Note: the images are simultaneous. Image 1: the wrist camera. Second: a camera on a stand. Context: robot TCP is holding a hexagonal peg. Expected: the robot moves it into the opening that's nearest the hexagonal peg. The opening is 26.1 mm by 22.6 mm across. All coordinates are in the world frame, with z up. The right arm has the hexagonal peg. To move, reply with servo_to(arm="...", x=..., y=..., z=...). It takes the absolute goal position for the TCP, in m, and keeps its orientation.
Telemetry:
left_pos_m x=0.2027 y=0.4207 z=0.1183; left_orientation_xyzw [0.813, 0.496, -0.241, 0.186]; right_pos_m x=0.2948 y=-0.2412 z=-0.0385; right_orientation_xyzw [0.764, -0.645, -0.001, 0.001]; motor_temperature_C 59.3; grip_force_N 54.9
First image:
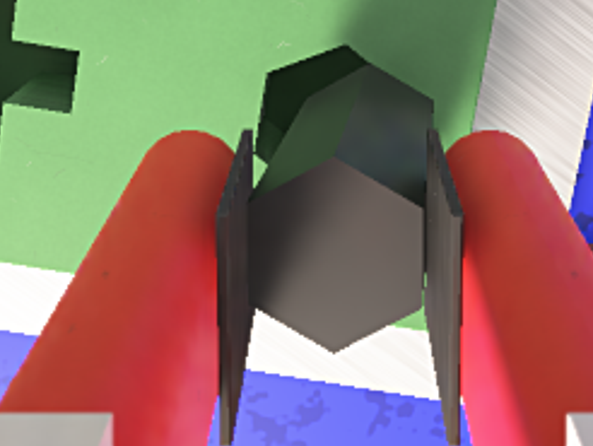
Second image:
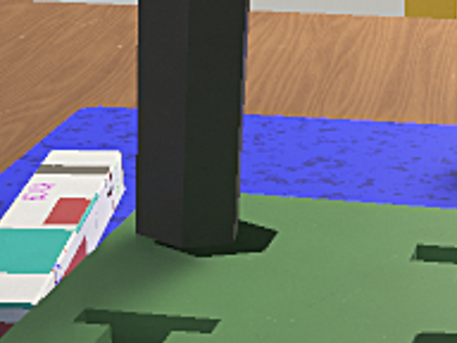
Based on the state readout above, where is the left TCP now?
x=0.2027 y=0.4207 z=0.1183

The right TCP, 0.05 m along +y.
servo_to(arm="right", x=0.2948, y=-0.1912, z=-0.0385)
